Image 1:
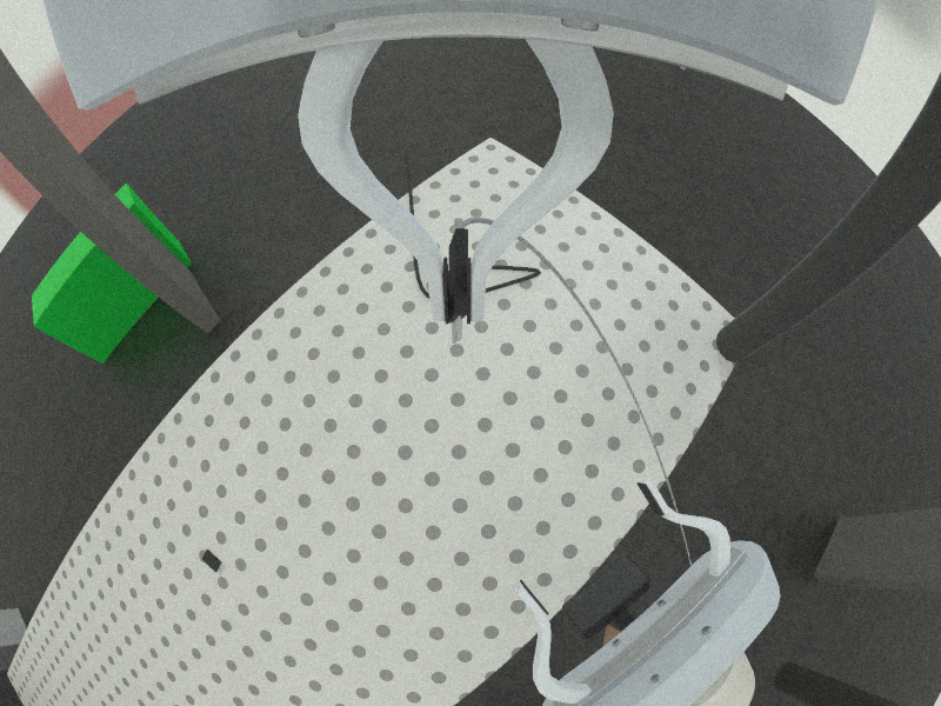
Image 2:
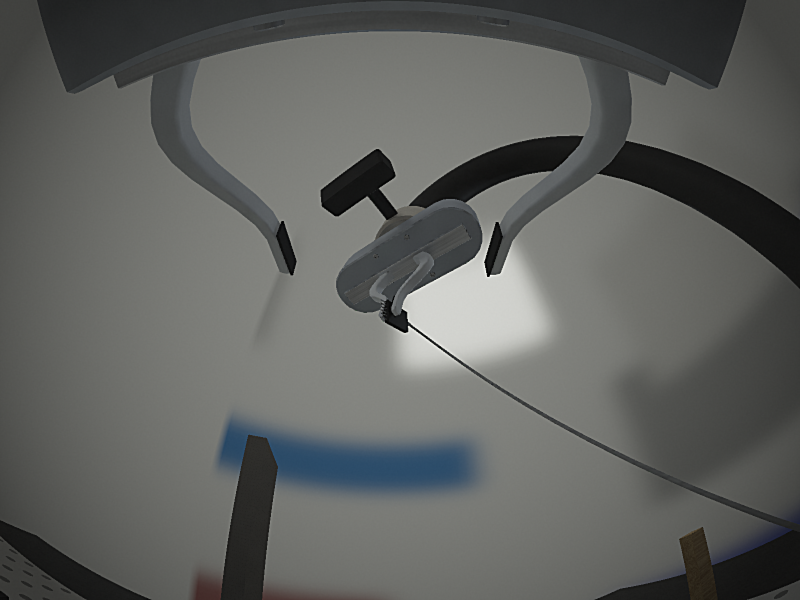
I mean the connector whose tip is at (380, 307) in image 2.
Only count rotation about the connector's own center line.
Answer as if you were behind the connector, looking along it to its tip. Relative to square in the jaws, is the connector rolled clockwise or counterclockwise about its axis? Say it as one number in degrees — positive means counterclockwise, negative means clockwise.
10
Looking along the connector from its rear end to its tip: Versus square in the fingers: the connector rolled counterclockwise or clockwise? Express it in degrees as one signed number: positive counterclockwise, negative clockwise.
10
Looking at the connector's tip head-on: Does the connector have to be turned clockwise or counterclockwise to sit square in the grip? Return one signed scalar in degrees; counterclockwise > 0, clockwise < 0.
10
